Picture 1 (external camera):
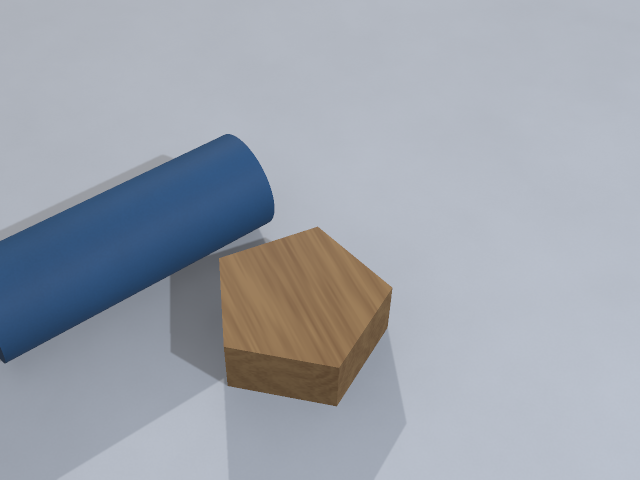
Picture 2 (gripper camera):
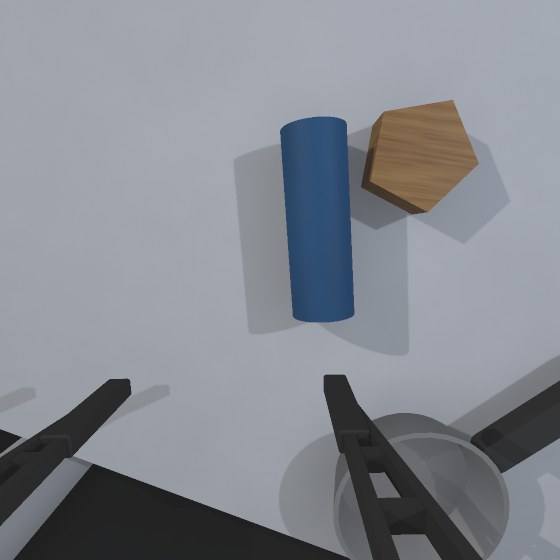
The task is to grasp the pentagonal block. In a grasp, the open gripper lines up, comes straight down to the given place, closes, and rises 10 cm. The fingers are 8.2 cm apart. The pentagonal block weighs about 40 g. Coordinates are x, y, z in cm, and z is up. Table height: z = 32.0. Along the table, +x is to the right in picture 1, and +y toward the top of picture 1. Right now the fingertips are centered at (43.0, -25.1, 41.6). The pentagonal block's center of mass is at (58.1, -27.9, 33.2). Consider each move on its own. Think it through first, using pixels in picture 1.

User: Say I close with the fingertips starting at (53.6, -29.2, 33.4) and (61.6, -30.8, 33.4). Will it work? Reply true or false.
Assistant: Open fingertips: (172, 339) and (400, 378)
Their height above the table: 1.4 cm
Way in: clear.
The fingers overlap it by 1.0 cm from their tips.
Width at the pads: 4.5 cm
Once gripped, the pads press on it about 20° from head-on.
Weight: about 40 g
Center of mass: (298, 315), 2.1 cm horizontally from the middle of where it's gripped
The pads can hold that.
Answer: true

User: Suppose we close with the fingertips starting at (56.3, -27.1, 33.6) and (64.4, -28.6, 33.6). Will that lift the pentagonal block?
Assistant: Open fingertips: (252, 290) and (473, 326)
Their height above the table: 1.6 cm
Way in: a finger hits the pentagonal block at (251, 269).
Answer: No

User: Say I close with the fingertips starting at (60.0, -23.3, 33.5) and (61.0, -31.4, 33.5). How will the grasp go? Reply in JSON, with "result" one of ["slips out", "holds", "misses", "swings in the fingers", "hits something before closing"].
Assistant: Open fingertips: (348, 218) and (383, 392)
Their height above the table: 1.5 cm
Way in: clear.
The fingers overlap it by 0.9 cm from their tips.
They meet a corner or a slope.
That's too steep for friction to hold.
Answer: {"result": "slips out"}
